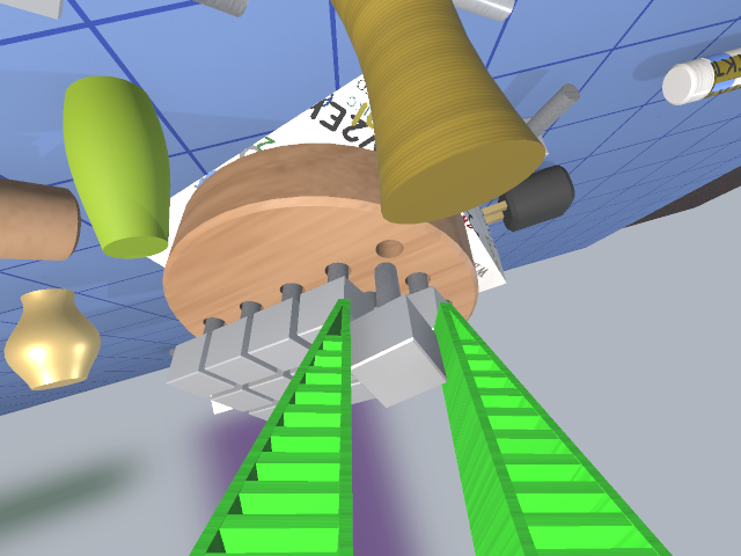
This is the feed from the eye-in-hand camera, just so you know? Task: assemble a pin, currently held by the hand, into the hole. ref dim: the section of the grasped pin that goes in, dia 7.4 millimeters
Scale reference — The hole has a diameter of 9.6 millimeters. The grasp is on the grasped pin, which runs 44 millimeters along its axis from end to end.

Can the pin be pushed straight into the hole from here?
Not yet. Tilt the pin's tail end 17° away from the camera, pivoting on its tip. Move the pin 2 mm right. Then guide it straight in.
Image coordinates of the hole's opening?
(389, 249)
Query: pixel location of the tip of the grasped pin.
(385, 271)
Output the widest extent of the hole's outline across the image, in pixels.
28 px
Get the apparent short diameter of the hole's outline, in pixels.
18 px
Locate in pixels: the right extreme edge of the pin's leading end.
(396, 270)
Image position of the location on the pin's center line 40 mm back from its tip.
(397, 364)
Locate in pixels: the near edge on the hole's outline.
(388, 239)
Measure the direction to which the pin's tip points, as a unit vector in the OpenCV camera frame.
[-0.04, -0.59, 0.81]
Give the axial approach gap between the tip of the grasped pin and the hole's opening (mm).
10 mm
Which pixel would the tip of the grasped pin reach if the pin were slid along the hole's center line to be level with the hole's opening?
(383, 248)
